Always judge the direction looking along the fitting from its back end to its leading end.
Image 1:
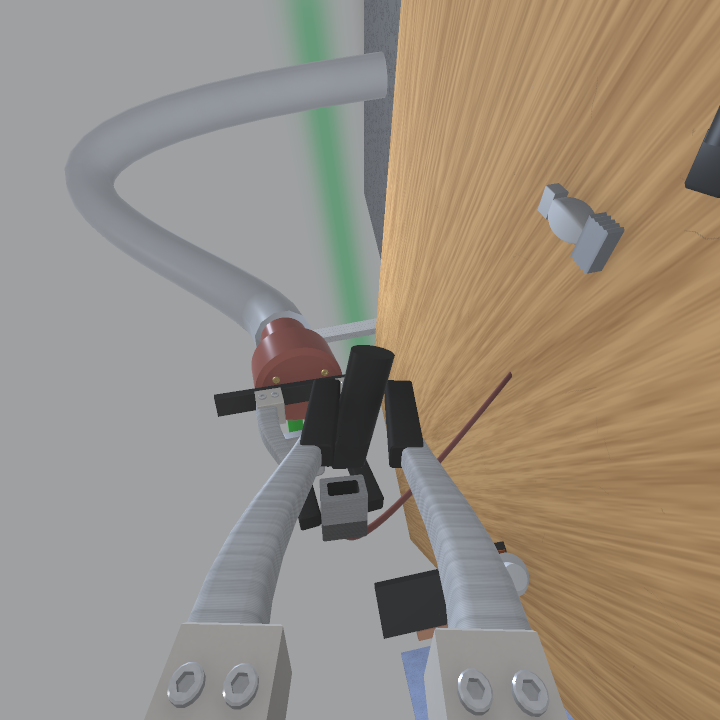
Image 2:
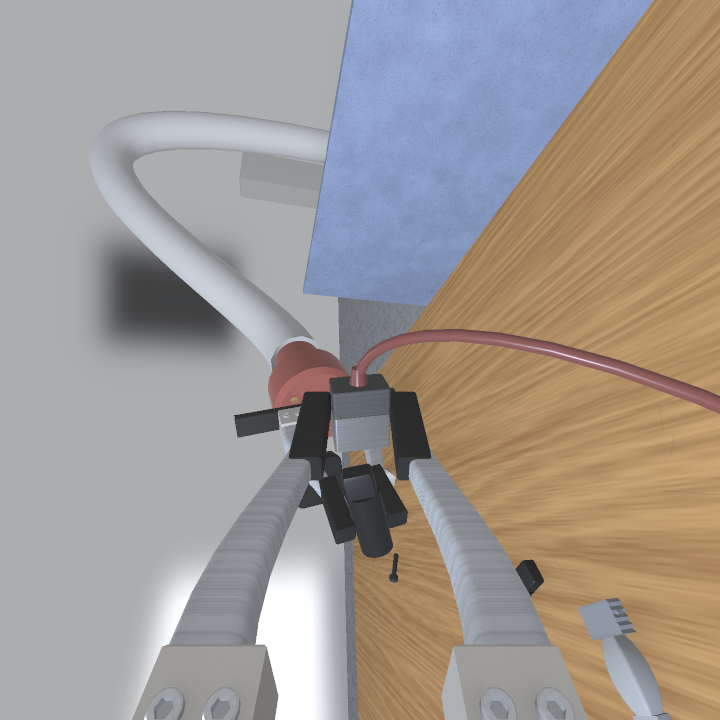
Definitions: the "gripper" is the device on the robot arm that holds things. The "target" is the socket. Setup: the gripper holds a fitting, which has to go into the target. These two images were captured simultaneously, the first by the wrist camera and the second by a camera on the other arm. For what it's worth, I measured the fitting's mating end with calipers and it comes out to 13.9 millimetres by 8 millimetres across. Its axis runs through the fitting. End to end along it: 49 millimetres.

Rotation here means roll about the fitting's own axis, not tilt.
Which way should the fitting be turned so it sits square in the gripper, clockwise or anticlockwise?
clockwise

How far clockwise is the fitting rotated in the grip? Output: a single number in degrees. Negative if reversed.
-17.8
